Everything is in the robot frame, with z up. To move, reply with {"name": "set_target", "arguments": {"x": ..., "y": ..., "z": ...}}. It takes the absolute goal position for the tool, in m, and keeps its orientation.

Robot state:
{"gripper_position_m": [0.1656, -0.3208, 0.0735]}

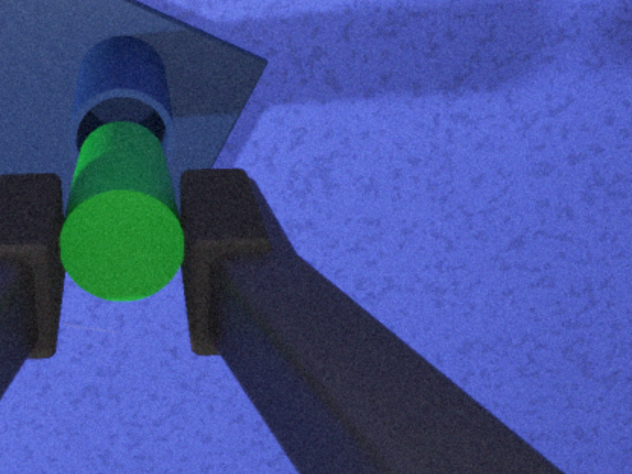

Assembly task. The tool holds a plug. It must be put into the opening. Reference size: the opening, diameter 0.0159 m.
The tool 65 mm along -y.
{"name": "set_target", "arguments": {"x": 0.1656, "y": -0.3858, "z": 0.0735}}
